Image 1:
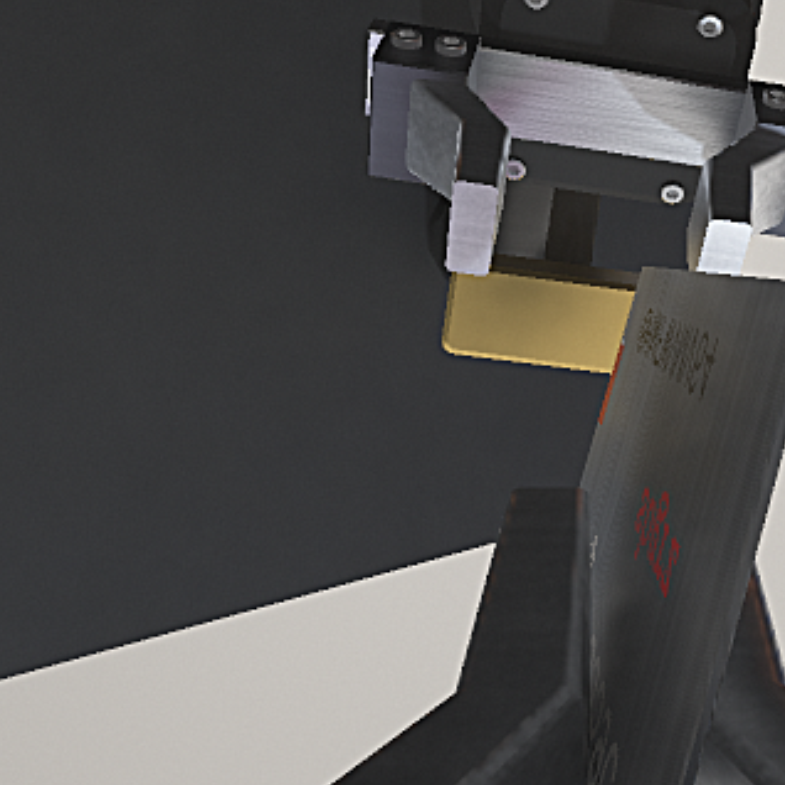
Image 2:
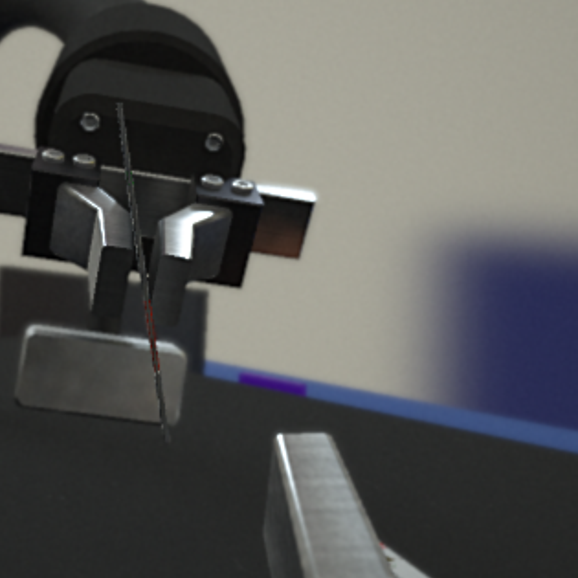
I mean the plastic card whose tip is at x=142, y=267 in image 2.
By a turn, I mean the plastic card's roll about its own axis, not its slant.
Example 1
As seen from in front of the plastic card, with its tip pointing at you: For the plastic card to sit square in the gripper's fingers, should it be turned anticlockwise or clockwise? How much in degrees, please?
16° clockwise
